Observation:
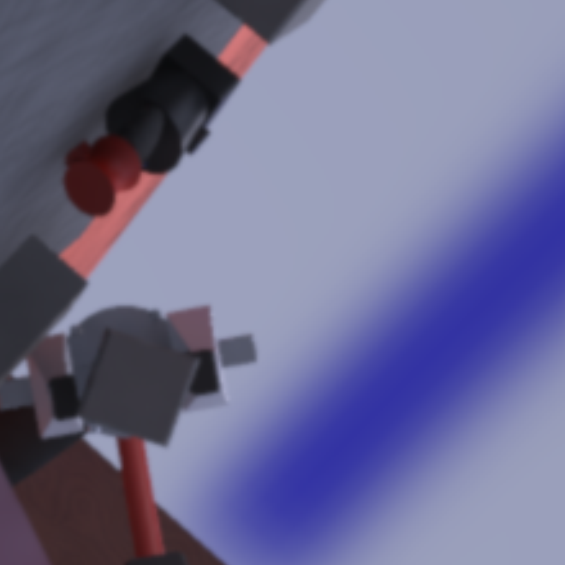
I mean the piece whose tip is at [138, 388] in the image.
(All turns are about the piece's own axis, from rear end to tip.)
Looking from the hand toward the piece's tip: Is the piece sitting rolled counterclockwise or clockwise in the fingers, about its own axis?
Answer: Counterclockwise

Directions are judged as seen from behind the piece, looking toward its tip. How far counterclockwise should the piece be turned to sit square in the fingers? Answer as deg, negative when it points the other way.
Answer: -30
